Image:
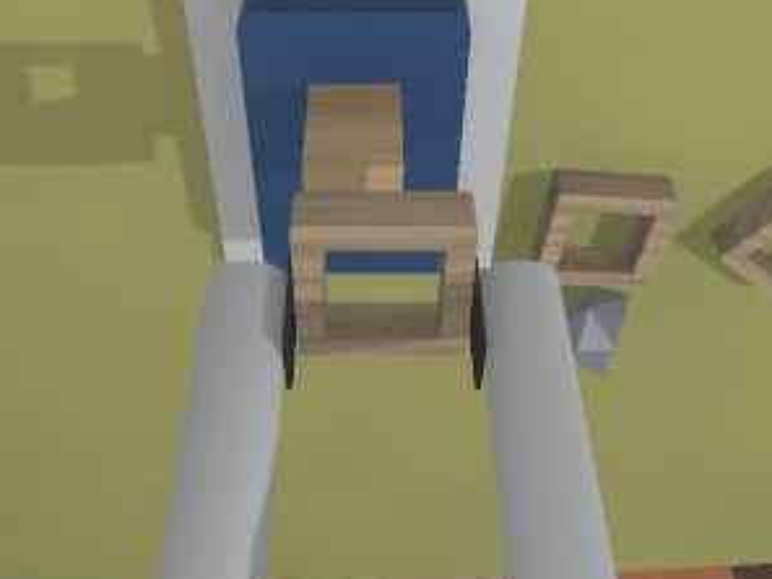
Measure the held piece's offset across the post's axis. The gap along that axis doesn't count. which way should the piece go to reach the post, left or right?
left
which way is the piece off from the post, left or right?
right
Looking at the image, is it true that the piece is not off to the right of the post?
No
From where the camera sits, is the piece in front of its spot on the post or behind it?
in front
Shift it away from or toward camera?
Away
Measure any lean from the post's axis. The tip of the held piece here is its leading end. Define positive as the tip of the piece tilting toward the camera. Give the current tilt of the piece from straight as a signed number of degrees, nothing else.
-4
